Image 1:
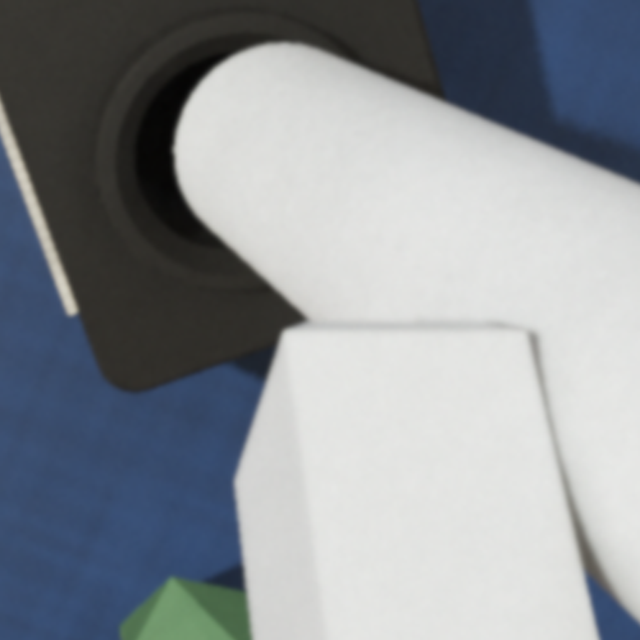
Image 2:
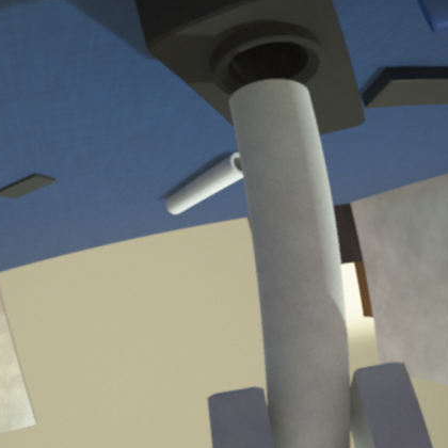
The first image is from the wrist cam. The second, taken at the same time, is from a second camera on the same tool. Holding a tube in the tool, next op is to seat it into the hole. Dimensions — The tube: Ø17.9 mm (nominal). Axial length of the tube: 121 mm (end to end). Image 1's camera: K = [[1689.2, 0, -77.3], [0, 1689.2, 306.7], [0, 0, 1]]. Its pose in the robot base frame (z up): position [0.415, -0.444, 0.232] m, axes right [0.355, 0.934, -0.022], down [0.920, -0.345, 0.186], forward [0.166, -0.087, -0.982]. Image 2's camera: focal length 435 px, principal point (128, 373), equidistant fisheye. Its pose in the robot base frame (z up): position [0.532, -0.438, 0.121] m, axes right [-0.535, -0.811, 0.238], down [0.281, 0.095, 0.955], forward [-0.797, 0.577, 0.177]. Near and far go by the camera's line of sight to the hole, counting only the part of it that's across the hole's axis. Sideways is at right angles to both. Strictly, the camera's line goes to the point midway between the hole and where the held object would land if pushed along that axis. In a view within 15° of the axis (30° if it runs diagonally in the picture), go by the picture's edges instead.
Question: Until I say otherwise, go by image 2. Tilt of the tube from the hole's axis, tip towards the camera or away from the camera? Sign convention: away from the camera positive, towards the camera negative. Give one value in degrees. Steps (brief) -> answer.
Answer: If it were straight, the tube would be seen about 61° from end-on
It's seen about 63° from end-on
Its rear end leans 63 - 61 = 2° away from the camera, so its tip points towards the camera
Answer: -2

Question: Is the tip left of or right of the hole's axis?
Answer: left

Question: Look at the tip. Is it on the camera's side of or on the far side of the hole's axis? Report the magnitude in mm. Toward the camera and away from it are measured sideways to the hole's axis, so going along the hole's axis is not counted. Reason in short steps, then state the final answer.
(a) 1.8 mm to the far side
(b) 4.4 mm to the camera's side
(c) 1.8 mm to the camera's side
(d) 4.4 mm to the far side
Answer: Image 2: tip at (269, 98), hole at (270, 71)
Image 1: tip at (277, 147), hole at (239, 157)
Let g be the gap along the axis, d the offset away from image 2's camera, and s the offset to the right in image 2
s ≈ -2.3 mm
In image 2 it looks 6.0 mm out along the axis: 0.85 g + 0.53 d + 0.01 s = 6.0
In image 1 it looks 1.5 mm out along the axis: 0.31 g - 0.82 d - 0.48 s = 1.5
Solving: g = 6.0 mm, d = 1.8 mm
Answer: a

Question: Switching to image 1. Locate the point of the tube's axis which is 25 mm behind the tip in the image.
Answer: (377, 211)

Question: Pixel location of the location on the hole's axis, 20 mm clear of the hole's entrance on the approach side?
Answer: (291, 216)

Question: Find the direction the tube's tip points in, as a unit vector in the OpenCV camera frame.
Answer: [-0.09, -0.28, 0.96]

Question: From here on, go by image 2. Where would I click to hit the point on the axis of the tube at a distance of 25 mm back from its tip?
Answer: (289, 204)

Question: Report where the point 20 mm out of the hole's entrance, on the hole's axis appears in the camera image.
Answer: (295, 149)

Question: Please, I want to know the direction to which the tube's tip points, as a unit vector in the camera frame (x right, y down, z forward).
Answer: [-0.11, -0.99, -0.11]

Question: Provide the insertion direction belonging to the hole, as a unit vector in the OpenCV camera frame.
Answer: [-0.16, -0.99, -0.06]

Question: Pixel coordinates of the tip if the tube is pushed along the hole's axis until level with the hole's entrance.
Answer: (262, 77)

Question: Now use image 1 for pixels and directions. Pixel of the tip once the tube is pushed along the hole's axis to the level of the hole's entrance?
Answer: (261, 132)

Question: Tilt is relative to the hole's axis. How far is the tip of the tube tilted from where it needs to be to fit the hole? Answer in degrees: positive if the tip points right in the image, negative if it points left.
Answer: -4°

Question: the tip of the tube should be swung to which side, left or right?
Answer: right
